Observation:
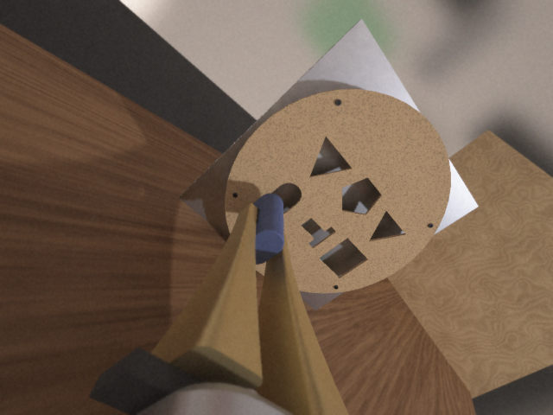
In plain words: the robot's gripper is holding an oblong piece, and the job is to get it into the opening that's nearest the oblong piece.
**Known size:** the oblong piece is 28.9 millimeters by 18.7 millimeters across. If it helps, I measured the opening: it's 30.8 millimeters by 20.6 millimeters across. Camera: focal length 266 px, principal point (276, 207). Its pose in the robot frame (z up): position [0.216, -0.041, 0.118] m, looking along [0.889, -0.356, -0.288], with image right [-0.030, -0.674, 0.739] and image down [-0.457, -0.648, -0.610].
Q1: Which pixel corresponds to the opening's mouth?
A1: (283, 199)
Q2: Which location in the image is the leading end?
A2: (265, 208)
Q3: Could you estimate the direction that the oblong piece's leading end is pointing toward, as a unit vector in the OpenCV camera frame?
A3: [0.01, -0.49, 0.87]
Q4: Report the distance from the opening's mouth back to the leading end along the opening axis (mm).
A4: 11.3
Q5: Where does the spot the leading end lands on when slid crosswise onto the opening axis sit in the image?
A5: (284, 206)
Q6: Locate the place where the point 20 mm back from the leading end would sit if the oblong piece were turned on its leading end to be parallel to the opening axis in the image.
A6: (265, 222)
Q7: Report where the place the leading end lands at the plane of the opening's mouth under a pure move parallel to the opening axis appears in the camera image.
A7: (265, 201)
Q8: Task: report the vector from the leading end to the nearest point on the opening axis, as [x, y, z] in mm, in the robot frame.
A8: [0.0, -8.1, 11.3]
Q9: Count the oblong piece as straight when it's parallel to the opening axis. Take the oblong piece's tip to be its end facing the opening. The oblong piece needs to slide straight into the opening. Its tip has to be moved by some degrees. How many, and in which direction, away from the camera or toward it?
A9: 2 degrees, away from the camera.
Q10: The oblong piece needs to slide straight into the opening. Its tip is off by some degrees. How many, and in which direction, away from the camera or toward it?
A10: 2 degrees, toward the camera.
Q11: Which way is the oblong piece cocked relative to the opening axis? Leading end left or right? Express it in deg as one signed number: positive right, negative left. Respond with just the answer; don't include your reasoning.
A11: +2
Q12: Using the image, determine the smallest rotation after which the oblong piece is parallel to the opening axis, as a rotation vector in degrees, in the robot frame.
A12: [0, 3, 0]
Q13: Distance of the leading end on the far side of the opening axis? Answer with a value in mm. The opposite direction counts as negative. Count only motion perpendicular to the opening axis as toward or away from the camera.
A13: +1.1
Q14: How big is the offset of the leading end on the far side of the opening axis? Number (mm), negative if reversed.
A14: +1.1
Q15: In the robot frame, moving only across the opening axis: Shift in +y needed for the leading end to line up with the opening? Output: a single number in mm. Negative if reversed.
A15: -8.1
